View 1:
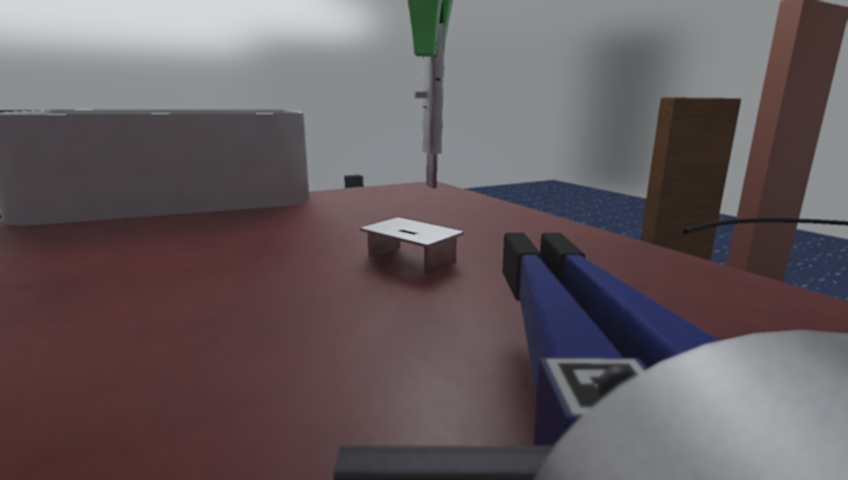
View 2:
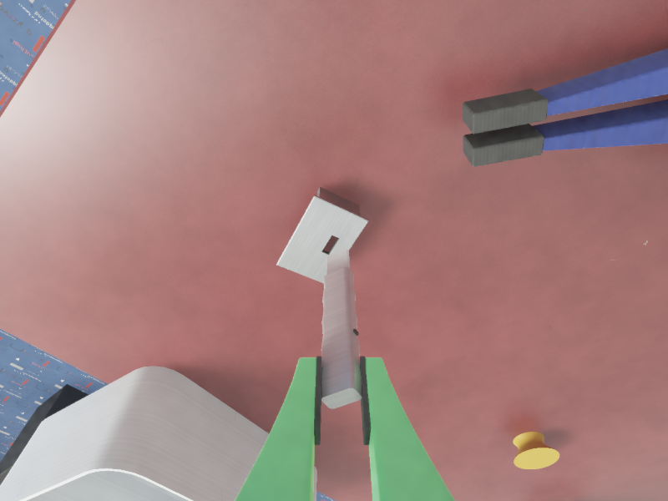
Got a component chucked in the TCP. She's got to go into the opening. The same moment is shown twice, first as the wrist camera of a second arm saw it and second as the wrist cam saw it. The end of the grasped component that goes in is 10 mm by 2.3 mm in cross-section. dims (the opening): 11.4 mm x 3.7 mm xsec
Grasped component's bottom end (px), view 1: (431,186)
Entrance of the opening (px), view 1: (407,232)
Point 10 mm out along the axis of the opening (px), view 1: (407,213)
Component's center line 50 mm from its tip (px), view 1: (433,81)
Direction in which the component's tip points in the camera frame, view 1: [-0.01, 0.96, 0.29]
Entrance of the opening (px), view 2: (330,245)
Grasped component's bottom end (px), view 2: (338,253)
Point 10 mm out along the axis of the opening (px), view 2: (330,256)
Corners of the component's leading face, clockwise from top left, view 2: (327,256), (345,247), (348,250), (330,259)
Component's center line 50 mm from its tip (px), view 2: (340,337)
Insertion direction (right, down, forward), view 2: [0.01, -0.59, 0.81]
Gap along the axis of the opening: 25 mm
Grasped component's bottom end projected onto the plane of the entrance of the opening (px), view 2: (337,224)
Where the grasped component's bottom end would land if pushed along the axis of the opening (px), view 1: (430,235)
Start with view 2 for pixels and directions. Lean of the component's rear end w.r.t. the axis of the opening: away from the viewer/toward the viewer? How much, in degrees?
Toward, 1°
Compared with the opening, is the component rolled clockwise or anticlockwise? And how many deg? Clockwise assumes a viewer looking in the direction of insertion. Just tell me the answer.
Clockwise, 32°
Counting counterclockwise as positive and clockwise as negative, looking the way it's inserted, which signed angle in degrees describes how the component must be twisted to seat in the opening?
32°
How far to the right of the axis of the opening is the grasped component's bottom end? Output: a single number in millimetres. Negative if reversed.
4
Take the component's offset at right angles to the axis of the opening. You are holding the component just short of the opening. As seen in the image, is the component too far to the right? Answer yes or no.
Yes
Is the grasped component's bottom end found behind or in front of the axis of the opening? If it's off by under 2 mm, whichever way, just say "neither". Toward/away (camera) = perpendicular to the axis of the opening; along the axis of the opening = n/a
In front
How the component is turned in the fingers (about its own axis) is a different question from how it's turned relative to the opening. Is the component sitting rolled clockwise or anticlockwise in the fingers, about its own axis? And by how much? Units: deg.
Anticlockwise, 31°
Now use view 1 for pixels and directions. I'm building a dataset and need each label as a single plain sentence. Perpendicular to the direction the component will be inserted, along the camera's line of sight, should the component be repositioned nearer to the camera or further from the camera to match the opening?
It should be repositioned further from the camera.
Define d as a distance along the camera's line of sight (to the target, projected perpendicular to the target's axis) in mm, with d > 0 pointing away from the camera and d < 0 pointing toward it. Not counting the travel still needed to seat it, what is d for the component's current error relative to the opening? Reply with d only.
-6
